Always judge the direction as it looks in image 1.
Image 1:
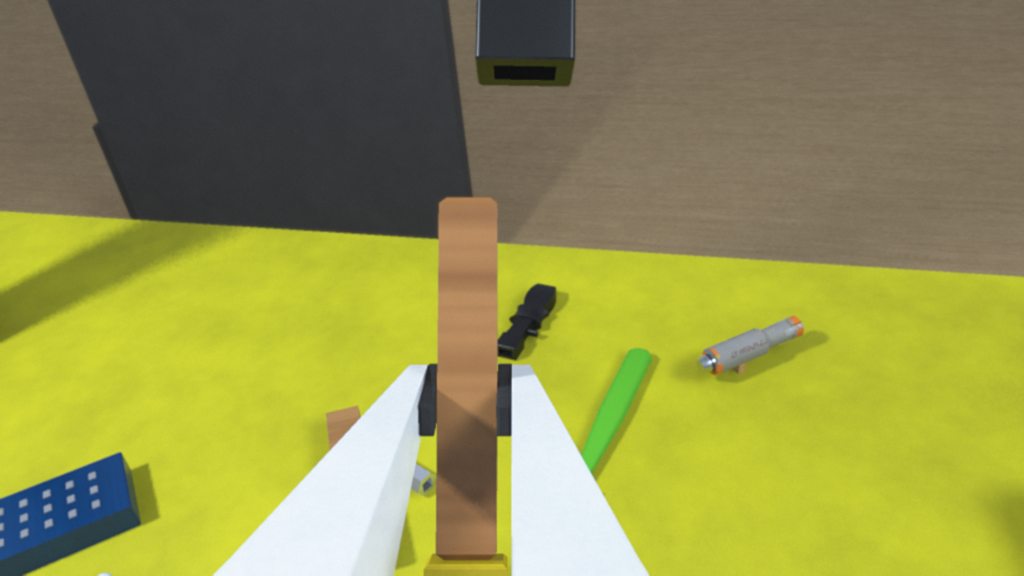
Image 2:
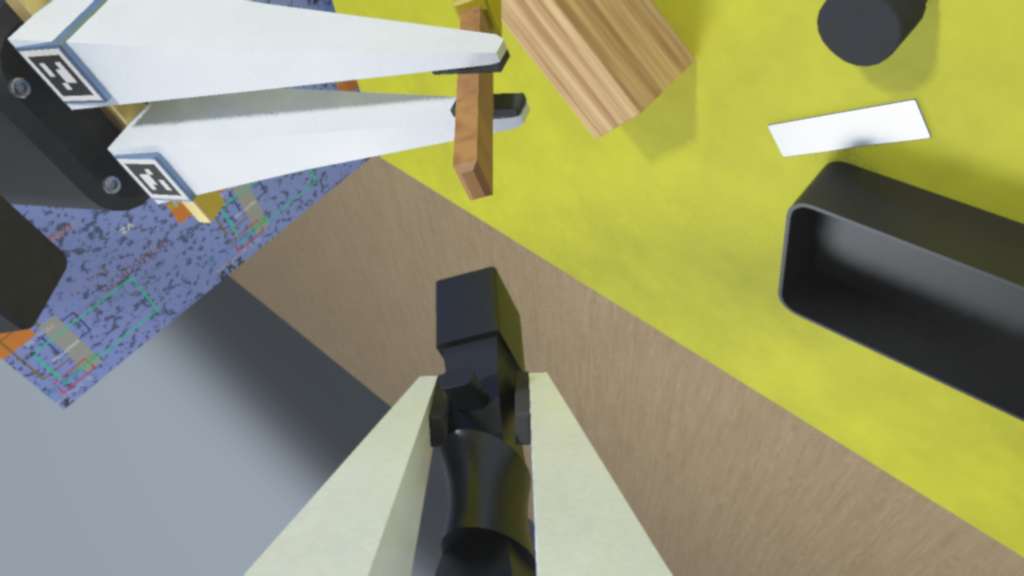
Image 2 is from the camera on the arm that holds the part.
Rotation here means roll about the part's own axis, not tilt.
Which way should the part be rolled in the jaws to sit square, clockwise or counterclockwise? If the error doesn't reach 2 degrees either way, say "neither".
Counterclockwise
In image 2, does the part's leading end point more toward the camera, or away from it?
Away
